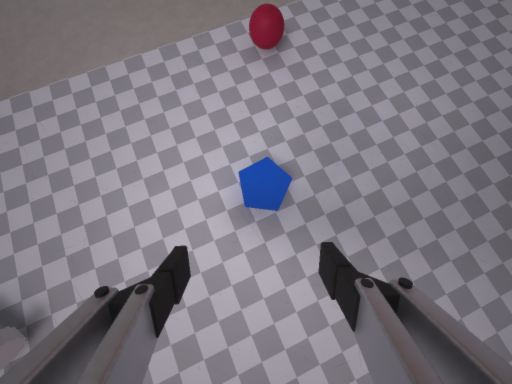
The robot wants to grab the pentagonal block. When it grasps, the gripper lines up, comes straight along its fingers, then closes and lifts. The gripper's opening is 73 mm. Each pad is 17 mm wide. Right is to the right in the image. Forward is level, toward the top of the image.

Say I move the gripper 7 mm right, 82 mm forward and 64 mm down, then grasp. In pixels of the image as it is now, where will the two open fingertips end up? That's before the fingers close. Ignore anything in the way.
[224, 164] and [299, 163]

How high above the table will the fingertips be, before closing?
33 mm

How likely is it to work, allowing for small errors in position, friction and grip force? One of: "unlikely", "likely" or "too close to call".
unlikely

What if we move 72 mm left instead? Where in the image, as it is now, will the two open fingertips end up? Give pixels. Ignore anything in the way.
[60, 261] and [192, 257]

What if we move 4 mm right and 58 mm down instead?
[216, 254] and [302, 252]
